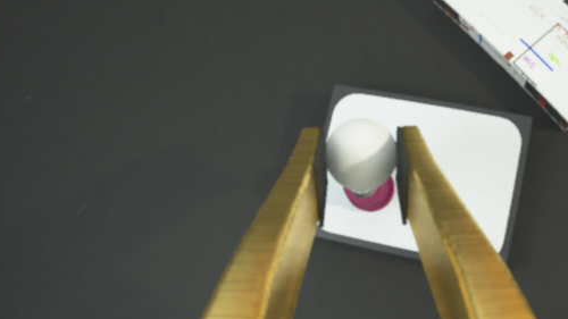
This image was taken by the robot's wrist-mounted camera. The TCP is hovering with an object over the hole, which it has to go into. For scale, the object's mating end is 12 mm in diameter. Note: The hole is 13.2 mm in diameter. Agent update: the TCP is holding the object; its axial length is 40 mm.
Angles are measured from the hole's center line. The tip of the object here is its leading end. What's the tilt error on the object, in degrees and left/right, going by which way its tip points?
12° left

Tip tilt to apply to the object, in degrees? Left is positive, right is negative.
-12°

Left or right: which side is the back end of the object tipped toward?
Right

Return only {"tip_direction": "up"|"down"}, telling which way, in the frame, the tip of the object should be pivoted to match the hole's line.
{"tip_direction": "up"}

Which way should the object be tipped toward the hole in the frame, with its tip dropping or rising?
rising

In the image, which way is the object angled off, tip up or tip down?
Tip down

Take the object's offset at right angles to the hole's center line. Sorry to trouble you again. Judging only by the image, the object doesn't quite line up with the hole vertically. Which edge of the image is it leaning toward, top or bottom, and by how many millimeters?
Bottom, 1 mm

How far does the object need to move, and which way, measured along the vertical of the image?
1 mm toward the top

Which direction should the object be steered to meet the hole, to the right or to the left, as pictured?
It should be steered to the left.

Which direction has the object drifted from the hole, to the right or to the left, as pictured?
It has drifted to the right.

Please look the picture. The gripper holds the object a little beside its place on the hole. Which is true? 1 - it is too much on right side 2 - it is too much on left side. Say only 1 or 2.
1
